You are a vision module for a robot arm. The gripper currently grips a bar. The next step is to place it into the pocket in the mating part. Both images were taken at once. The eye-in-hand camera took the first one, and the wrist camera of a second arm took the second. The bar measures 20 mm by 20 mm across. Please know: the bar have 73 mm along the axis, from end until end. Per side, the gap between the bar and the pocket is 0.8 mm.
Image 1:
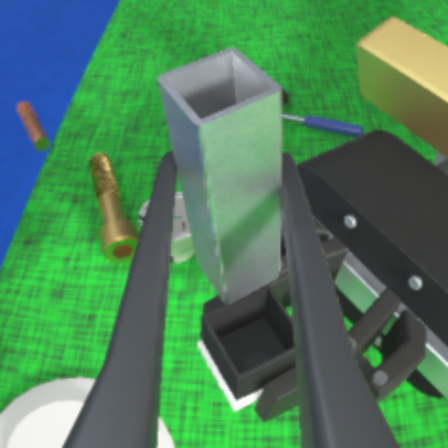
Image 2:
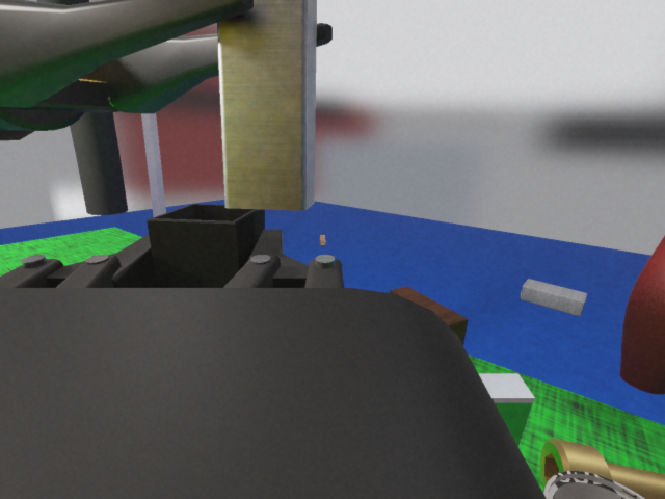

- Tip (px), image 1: (237, 268)
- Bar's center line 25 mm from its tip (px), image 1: (232, 221)
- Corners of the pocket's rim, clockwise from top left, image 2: (153, 218), (194, 204), (258, 206), (232, 221)
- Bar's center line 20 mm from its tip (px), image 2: (272, 126)
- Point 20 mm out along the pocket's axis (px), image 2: (204, 140)
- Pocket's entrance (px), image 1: (254, 329)
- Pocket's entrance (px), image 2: (211, 211)
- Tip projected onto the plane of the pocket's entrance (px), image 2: (274, 217)
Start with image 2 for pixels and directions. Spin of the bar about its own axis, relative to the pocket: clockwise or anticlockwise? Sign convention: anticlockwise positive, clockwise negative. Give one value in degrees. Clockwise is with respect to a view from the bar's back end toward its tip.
2.0
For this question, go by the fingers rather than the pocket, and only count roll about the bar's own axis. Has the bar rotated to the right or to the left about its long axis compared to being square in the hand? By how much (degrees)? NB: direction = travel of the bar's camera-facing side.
29.2 deg right
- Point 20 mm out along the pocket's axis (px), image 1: (257, 297)
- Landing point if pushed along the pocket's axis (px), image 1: (237, 274)
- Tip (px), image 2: (273, 205)
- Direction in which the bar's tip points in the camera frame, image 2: [-0.02, 0.97, 0.22]
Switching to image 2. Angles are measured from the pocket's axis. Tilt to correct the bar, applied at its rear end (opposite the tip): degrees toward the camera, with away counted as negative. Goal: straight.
4.0°
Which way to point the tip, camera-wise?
Away from the camera.
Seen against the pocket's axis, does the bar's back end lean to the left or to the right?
Right
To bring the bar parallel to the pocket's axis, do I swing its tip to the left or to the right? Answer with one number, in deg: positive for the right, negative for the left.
1.8
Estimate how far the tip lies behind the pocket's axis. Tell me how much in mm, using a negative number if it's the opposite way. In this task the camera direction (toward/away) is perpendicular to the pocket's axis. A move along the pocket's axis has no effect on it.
-12.1
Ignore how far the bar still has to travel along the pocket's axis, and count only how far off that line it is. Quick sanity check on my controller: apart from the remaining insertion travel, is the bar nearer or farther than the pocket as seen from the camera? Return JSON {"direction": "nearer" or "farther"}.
{"direction": "nearer"}
